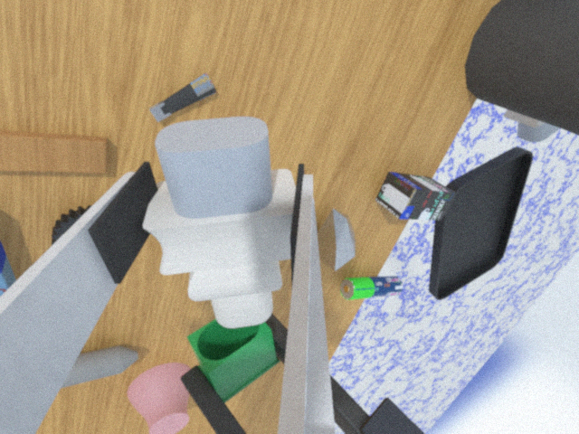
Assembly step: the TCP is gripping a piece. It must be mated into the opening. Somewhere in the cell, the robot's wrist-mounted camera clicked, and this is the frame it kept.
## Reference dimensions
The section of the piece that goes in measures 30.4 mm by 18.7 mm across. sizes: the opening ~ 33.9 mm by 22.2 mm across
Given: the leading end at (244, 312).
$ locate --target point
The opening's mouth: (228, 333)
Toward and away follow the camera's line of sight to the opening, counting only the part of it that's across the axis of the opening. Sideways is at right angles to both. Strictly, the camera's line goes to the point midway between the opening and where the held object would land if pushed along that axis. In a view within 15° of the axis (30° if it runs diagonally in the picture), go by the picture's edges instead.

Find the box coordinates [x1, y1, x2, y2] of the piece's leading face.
[217, 297, 271, 328]
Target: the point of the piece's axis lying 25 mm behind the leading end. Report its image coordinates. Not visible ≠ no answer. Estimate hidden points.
(238, 280)
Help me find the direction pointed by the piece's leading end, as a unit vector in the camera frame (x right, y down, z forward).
[0.03, 0.78, 0.62]
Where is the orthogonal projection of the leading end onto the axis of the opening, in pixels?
(226, 327)
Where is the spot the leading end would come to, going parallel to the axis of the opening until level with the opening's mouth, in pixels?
(246, 318)
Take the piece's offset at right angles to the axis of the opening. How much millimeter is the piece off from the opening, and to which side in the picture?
10.7 mm to the right
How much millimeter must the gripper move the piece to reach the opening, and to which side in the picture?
10.7 mm to the left
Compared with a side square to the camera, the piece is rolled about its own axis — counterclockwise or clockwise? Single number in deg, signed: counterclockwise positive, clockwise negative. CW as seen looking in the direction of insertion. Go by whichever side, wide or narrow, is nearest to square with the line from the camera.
-5.4
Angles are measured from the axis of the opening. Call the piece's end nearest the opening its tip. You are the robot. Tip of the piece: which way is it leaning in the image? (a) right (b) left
b
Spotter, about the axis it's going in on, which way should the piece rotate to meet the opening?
Counterclockwise
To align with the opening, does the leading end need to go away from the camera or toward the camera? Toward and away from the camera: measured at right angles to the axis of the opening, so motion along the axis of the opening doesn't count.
Toward
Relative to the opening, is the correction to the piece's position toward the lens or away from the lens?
Toward the lens
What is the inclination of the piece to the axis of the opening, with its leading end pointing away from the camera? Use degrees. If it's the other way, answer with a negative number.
-0.7
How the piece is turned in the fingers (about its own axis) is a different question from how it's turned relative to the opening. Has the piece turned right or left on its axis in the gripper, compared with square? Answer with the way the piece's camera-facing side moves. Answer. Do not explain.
Right
